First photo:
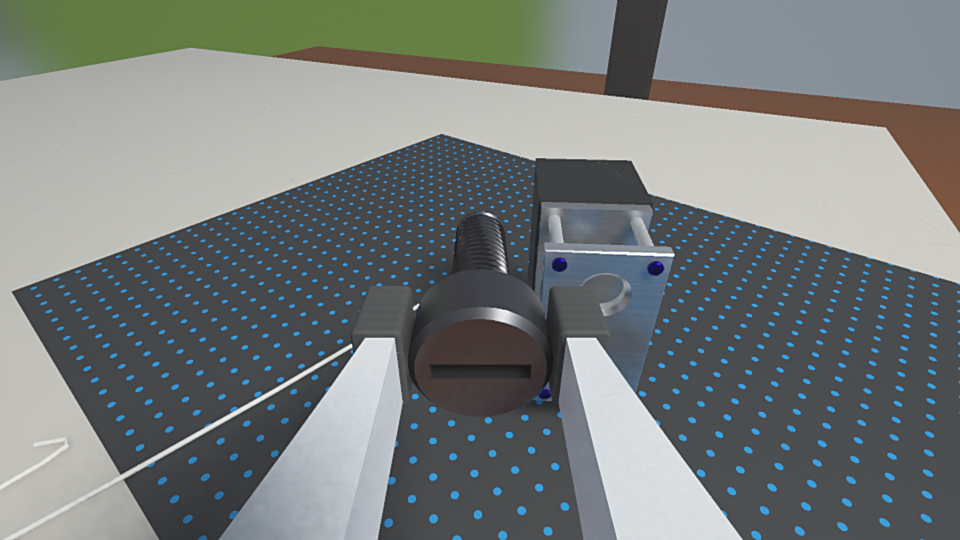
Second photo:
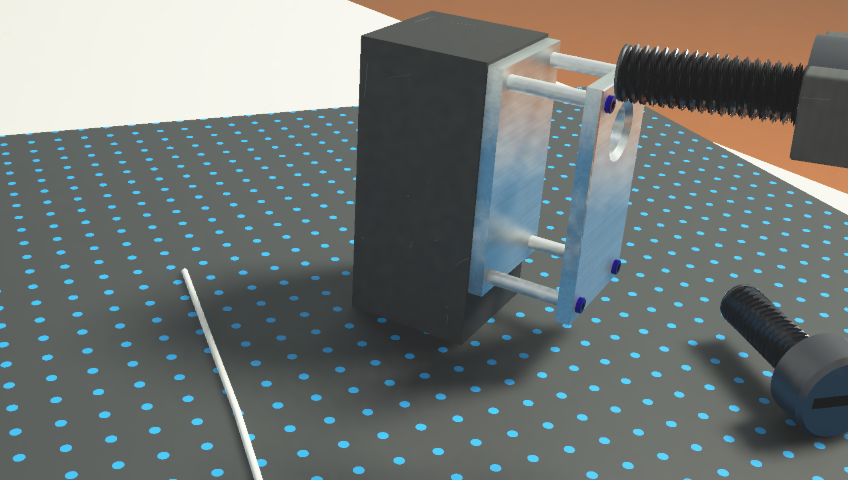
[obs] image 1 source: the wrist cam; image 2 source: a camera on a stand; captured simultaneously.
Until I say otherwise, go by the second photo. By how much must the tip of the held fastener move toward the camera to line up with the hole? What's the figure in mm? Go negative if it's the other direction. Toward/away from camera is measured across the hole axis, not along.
-53

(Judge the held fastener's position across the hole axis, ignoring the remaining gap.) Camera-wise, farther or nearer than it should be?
Nearer

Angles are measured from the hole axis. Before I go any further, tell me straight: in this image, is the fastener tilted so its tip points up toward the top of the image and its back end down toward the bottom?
No

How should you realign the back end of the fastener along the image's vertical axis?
Tilt it down

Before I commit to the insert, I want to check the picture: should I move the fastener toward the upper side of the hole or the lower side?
Move it toward the lower side in the picture.

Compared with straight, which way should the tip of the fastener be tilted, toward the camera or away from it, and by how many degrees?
Away from the camera, 3°

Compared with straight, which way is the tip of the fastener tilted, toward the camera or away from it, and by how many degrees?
Toward the camera, 3°

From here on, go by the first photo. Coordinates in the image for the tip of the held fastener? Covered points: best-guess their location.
(480, 233)

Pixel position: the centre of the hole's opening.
(603, 295)

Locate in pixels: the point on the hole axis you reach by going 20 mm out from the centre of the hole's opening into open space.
(612, 331)

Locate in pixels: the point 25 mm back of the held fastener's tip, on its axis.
(480, 274)

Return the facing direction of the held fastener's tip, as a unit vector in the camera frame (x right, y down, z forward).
[0.00, -0.52, 0.85]

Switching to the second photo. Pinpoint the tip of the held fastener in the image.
(621, 72)

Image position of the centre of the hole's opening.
(621, 130)

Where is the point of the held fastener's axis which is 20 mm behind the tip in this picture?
(697, 82)

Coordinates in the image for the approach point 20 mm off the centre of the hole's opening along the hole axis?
(682, 144)

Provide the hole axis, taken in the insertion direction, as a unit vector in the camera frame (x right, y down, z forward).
[-0.86, -0.27, 0.43]

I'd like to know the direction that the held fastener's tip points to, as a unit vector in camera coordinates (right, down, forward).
[-0.90, -0.19, 0.39]

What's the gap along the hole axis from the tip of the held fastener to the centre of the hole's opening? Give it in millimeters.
12 mm

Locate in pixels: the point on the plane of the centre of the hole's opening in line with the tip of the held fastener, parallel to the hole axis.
(581, 63)

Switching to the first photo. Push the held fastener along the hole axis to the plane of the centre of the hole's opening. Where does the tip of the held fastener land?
(483, 215)

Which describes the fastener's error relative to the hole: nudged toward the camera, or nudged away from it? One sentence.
It's nudged toward the camera.
